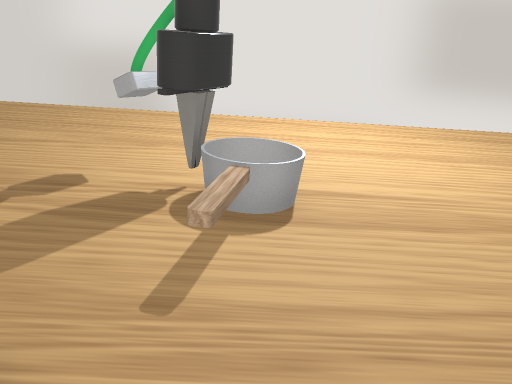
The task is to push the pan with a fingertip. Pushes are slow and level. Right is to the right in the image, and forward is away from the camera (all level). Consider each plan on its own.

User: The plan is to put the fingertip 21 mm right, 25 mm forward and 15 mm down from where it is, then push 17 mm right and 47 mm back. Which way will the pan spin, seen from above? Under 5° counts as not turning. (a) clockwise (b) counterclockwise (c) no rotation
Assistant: b

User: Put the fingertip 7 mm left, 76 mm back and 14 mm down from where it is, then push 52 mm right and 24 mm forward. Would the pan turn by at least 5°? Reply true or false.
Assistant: false

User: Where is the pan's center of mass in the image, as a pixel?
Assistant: (249, 180)

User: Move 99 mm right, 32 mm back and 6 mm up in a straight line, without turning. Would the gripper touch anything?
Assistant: Yes.

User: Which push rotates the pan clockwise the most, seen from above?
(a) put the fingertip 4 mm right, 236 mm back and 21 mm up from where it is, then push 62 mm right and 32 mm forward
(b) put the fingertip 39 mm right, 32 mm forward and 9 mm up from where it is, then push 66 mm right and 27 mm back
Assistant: (b)

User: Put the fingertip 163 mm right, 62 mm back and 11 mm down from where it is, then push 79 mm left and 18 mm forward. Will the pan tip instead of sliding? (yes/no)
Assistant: no
